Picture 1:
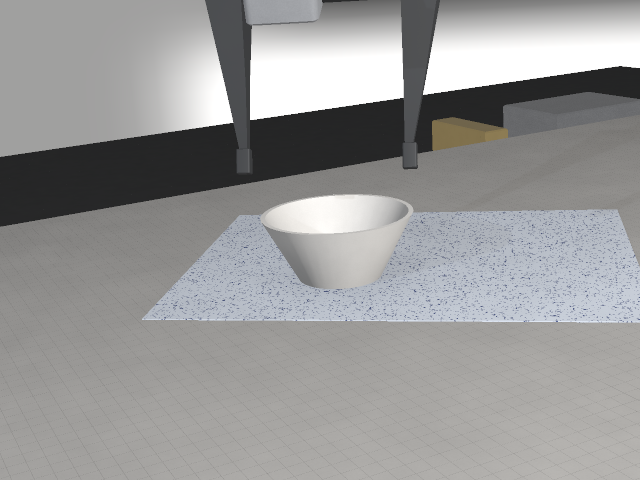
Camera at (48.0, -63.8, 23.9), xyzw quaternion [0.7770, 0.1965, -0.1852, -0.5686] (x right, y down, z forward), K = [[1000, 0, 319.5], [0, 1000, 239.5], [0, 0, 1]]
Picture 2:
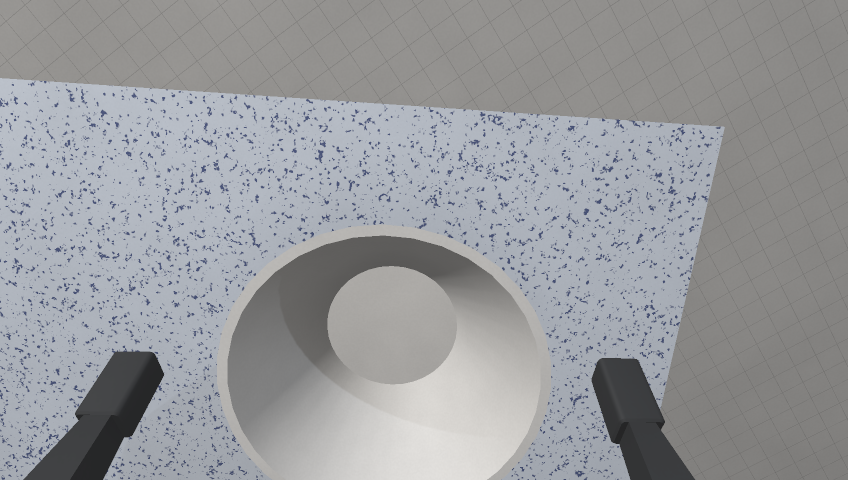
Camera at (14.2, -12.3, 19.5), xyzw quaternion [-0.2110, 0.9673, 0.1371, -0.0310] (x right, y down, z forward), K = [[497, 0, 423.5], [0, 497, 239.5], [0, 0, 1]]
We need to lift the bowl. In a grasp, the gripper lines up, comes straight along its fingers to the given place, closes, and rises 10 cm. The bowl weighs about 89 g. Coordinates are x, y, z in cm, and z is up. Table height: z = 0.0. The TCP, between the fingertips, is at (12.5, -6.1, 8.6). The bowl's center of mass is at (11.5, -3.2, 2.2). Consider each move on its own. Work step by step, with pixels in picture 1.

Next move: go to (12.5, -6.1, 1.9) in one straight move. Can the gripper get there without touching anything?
Path of the gripper's tip: (326, 171) to (332, 263)
Height above the table: 8.6 cm to 1.9 cm
After 6.6 cm, a finger hits the bowl at (408, 216).
Answer: No

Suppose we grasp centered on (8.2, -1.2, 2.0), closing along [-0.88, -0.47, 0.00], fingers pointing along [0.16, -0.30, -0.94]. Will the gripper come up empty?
Open fingertips: (247, 241) and (383, 235)
Their height above the table: 2.0 cm
Way in: a finger hits the bowl at (382, 196).
Answer: Yes.
